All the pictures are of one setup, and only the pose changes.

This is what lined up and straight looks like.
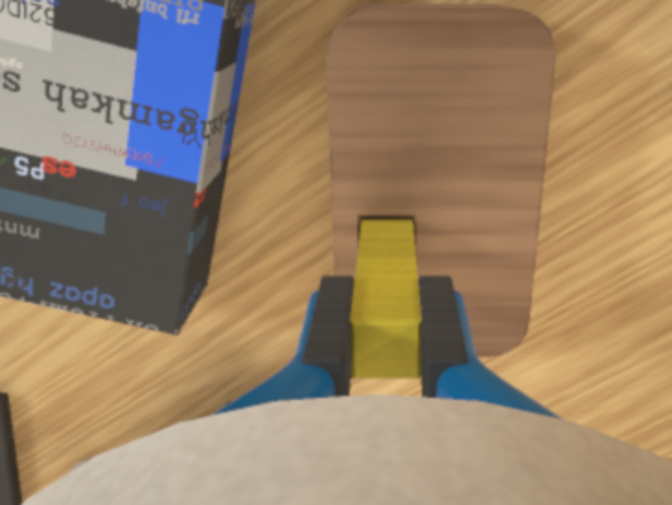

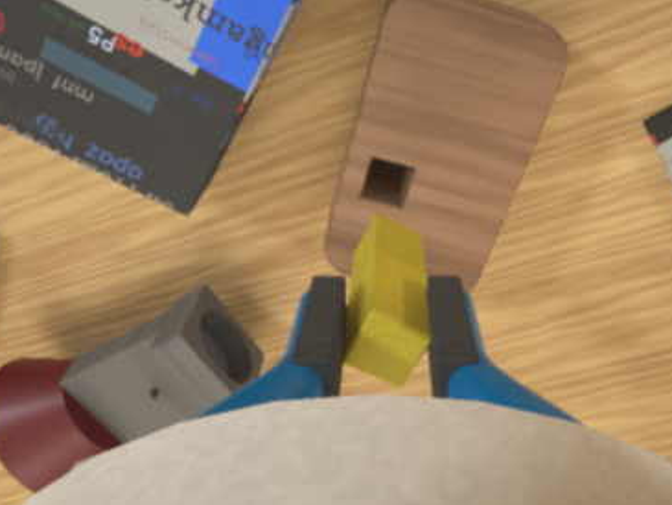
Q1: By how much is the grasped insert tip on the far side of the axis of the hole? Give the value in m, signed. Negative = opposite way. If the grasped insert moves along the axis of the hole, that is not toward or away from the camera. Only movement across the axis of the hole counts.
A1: +0.0016
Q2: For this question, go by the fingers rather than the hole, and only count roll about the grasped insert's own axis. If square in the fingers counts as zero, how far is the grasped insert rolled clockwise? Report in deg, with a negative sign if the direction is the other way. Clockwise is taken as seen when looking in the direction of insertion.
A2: +28
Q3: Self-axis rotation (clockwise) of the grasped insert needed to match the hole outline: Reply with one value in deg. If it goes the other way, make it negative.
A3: -12
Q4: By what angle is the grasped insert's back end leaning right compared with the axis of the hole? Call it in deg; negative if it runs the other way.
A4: 0
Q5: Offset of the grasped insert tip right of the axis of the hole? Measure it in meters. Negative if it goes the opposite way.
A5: -0.0001
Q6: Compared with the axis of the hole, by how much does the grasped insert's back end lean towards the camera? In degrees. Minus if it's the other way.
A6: +5
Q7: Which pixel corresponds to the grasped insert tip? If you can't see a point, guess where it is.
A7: x=387, y=242
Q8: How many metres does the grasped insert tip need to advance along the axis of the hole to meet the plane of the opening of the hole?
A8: 0.0260 m

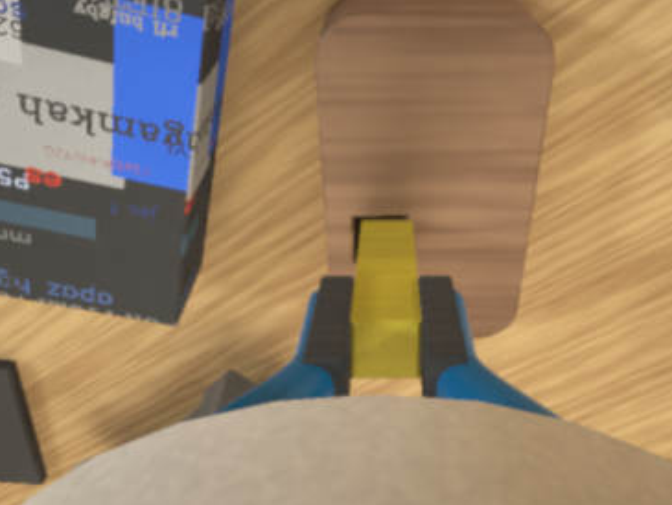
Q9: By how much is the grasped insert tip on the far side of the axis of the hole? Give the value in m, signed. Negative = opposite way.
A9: -0.0001
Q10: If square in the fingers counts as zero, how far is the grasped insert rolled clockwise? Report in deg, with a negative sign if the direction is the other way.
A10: 0
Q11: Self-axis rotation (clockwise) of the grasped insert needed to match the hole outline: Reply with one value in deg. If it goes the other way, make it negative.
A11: 0
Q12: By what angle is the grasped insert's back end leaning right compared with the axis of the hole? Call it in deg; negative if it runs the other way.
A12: -1
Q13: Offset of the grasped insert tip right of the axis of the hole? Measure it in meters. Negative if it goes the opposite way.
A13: +0.0015
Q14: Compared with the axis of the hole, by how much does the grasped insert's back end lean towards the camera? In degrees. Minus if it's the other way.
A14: +11
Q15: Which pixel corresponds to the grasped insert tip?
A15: x=387, y=242
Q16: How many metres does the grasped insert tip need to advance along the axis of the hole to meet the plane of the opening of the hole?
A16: 0.0011 m
